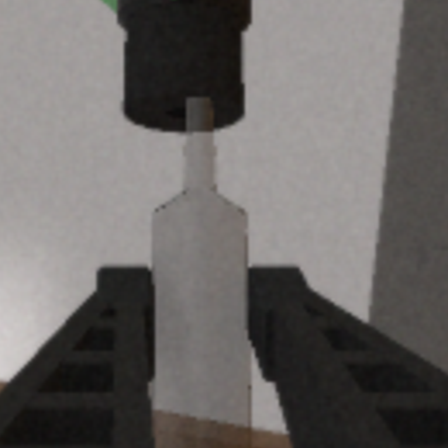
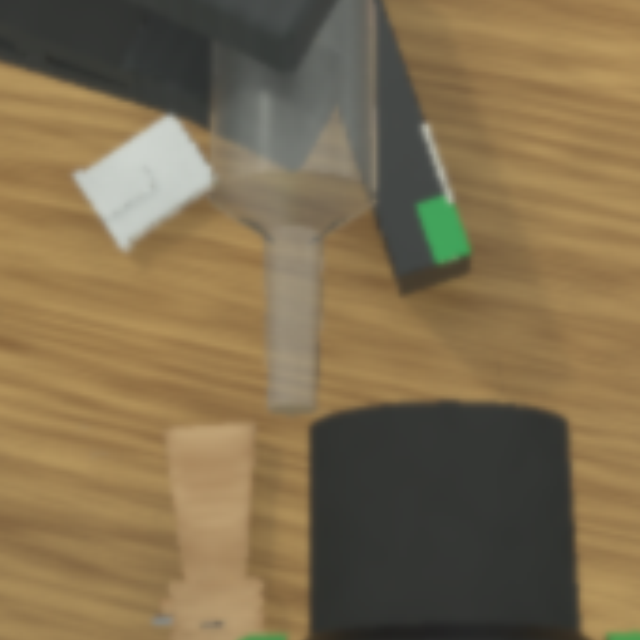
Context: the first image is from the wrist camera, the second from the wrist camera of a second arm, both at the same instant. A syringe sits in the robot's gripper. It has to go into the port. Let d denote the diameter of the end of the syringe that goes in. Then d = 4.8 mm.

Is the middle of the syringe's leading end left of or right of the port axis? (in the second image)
Left
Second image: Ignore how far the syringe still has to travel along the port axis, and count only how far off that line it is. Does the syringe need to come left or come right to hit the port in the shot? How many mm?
Right, 11 mm
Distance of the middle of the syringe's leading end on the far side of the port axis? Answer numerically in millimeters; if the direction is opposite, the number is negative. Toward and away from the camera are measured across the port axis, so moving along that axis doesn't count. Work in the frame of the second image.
2
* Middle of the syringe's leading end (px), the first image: [199, 101]
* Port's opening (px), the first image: [183, 113]
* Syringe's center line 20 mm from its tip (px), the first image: [200, 238]
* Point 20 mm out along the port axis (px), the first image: [183, 243]
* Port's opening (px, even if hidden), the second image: [438, 427]
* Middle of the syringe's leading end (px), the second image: [292, 409]
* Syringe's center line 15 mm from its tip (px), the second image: [293, 217]
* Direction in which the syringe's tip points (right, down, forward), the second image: [0.01, 0.91, -0.41]
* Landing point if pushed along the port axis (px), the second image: [292, 433]
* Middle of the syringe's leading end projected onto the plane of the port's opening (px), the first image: [199, 89]
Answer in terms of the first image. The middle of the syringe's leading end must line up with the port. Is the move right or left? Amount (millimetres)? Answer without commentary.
Left, 2 mm
